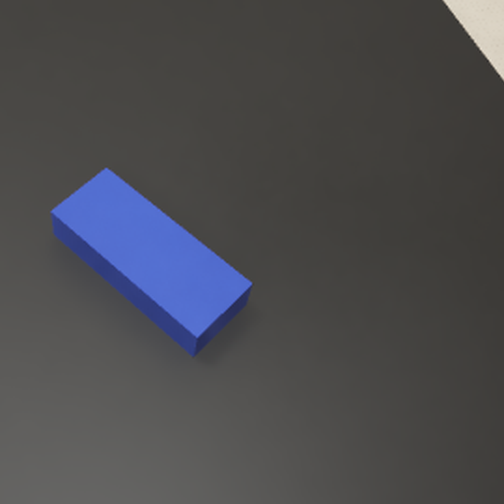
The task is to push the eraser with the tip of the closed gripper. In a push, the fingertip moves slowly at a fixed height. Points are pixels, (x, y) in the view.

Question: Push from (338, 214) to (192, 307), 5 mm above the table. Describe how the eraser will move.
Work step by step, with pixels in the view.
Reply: In the view, it goes mostly left.
The center of mass is at (147, 257).
The push's line passes below the center of mass.
Pushing left, below the center of mass, turns it clockwise.
Answer: It slides, and turns clockwise by about 30° (seen from above).
